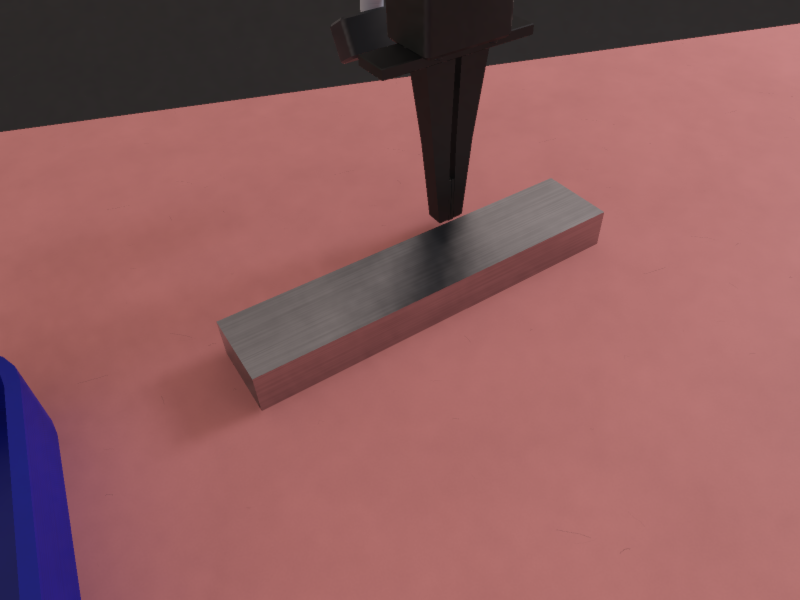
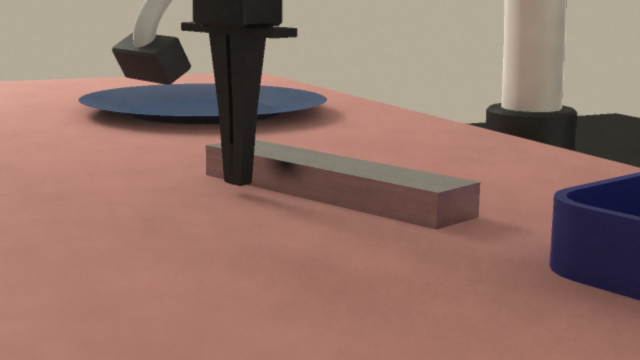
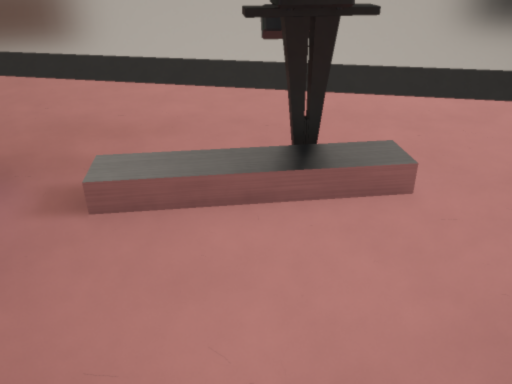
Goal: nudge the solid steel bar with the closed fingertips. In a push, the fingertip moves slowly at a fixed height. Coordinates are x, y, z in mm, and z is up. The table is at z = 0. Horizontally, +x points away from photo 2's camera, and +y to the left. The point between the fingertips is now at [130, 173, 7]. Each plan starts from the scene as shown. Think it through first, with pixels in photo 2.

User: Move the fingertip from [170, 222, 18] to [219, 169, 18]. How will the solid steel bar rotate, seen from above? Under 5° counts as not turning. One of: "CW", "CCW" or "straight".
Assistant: Center of mass: [331, 178]
Path: [175, 156] to [251, 145]
Looking along the push, its line passes 107 mm left of the center of mass.
Pushing on the left turns it clockwise.
Answer: CW

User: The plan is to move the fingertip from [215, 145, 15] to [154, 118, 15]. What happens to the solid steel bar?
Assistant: Center of mass: [331, 178]
Path: [282, 151] to [316, 167]
The line of the push goes through the center of mass.
The fingertip meets that side 68° from head-on, so it slides along it, and the force ends up right of the center of mass.
That turns it counterclockwise.
Answer: It slides, and turns counterclockwise by about 10° (seen from above).
